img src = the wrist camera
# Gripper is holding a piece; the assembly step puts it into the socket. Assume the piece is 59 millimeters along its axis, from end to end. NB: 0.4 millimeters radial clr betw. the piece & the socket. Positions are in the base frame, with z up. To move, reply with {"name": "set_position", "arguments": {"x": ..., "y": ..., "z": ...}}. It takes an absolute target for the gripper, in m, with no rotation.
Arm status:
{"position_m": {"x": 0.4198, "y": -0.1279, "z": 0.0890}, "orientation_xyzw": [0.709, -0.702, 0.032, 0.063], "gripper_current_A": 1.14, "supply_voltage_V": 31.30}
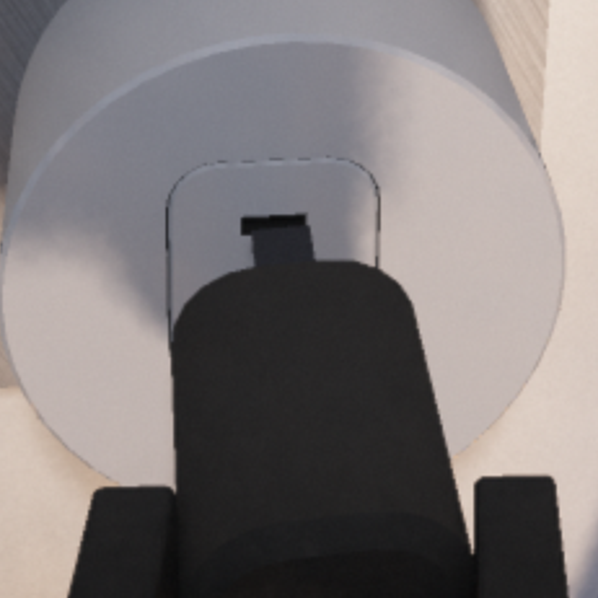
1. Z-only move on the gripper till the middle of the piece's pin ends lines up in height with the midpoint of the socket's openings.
{"name": "set_position", "arguments": {"x": 0.4198, "y": -0.1279, "z": 0.0879}}
